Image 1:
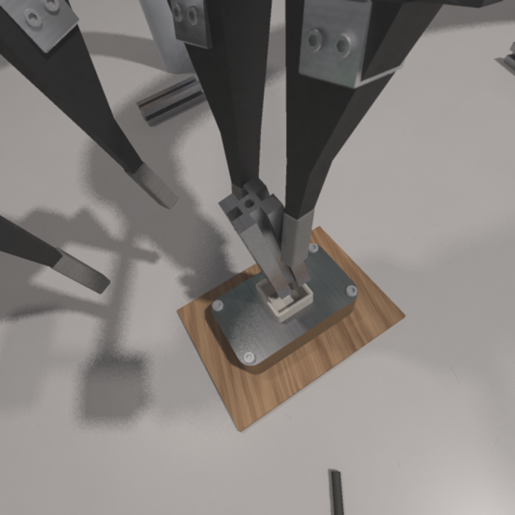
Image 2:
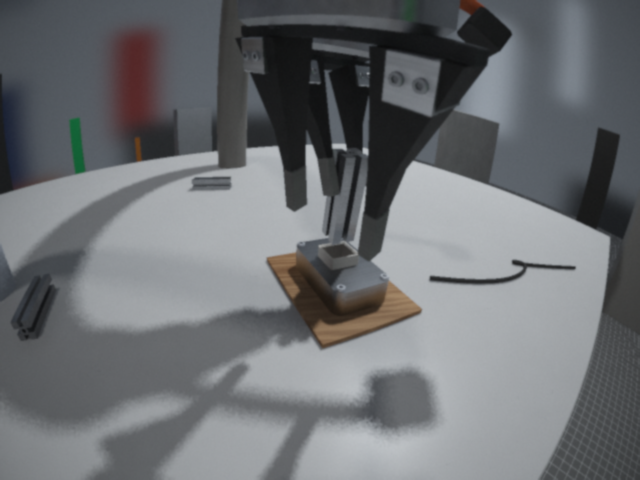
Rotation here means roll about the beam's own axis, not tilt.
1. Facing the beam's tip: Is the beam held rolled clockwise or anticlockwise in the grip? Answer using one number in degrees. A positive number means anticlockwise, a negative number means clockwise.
16

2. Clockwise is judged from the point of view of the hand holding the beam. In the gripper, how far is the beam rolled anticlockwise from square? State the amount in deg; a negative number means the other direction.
-16

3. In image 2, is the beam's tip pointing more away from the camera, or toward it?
away
